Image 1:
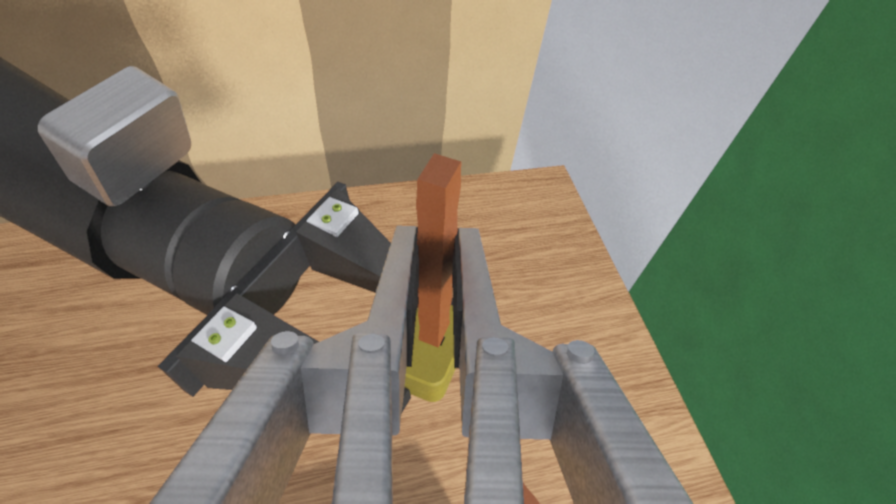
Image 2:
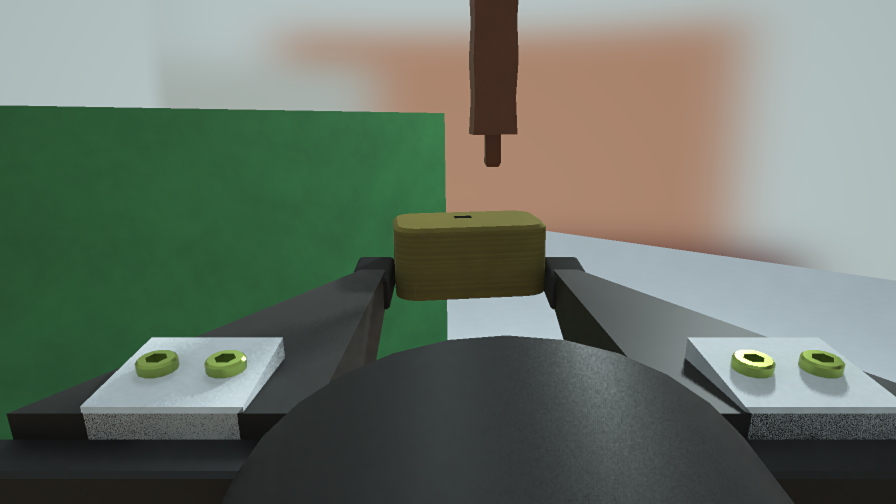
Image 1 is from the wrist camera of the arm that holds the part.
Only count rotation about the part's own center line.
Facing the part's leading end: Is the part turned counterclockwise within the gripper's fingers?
Yes
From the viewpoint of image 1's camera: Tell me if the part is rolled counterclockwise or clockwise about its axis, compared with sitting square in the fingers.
Clockwise
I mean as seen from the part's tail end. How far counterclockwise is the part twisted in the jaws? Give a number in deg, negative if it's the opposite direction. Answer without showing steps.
-21
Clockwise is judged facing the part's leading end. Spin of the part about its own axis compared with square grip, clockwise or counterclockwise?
Counterclockwise
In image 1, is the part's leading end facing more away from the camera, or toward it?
Away
